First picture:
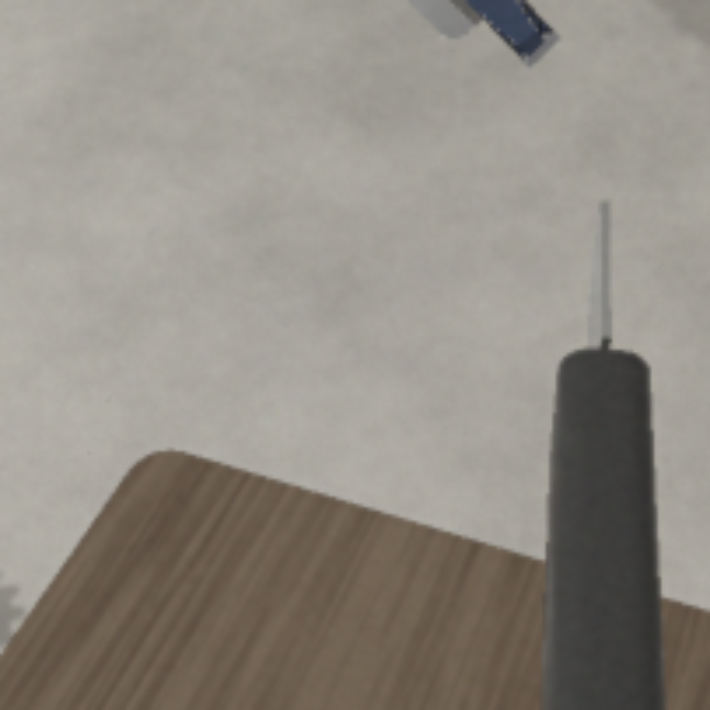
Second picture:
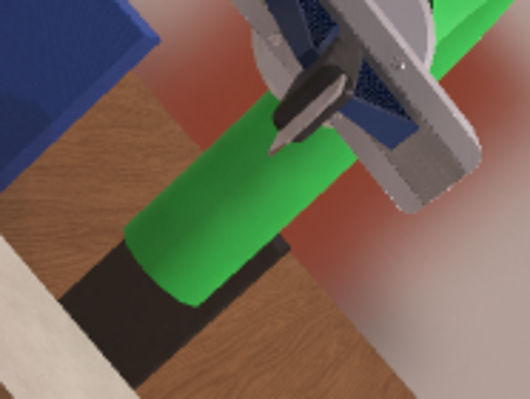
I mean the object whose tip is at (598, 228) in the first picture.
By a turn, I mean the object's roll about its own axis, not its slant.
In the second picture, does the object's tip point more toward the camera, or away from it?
Toward

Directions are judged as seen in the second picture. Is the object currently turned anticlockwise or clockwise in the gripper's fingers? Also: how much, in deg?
Anticlockwise, 4°

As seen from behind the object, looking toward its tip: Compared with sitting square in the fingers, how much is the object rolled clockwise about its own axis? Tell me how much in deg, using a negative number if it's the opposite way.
4

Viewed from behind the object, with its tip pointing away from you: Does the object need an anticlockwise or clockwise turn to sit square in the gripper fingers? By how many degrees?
Anticlockwise, 4°

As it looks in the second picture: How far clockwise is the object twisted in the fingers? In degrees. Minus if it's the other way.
-4
